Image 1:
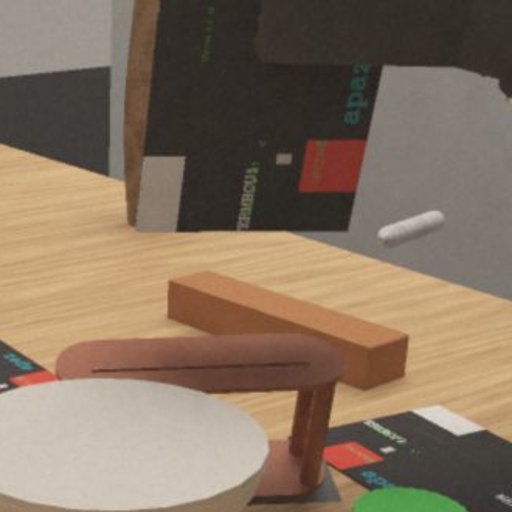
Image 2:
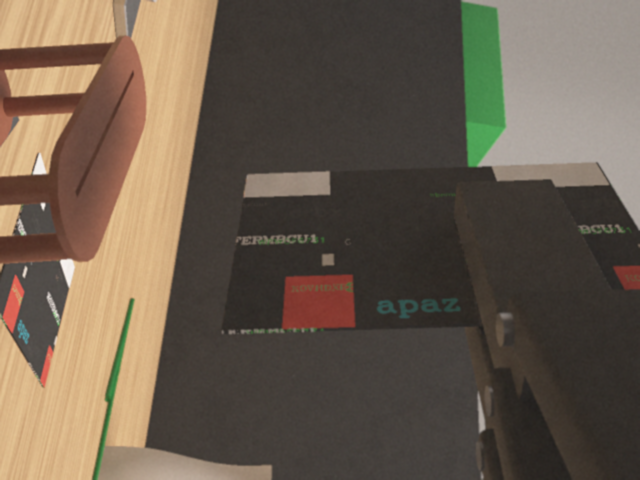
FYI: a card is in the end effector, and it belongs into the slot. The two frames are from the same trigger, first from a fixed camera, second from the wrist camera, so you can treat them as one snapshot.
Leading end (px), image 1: [242, 231]
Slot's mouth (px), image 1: [201, 367]
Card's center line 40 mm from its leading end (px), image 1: [266, 77]
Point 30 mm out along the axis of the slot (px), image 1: [212, 260]
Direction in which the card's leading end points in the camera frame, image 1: [-0.04, 0.81, 0.59]
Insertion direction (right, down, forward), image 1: [0.00, 0.80, 0.60]
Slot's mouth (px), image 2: [109, 124]
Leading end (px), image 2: [236, 242]
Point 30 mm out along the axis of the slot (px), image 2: [252, 115]
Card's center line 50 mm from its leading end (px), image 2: [468, 235]
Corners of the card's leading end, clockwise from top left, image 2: [246, 177], [247, 180], [222, 328], [221, 325]
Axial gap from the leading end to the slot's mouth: 24.4 mm
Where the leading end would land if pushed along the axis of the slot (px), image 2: [123, 249]
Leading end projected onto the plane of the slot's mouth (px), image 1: [232, 314]
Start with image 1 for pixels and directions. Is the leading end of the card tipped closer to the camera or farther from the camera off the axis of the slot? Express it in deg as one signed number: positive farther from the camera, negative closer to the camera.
-1
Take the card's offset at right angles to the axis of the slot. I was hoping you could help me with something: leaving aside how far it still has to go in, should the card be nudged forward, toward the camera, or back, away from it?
forward
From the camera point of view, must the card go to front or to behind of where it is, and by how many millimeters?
To front, 26.0 mm
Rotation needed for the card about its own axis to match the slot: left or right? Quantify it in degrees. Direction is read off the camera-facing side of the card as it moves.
Left, 1°
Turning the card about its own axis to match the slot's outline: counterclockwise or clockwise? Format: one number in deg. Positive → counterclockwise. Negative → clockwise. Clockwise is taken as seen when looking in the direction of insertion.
-1
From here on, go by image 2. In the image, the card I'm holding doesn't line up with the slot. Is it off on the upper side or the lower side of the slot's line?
lower
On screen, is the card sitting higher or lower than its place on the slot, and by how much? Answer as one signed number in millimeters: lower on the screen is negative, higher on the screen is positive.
-26.7 mm
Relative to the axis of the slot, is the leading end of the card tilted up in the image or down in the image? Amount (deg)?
Up, 1°
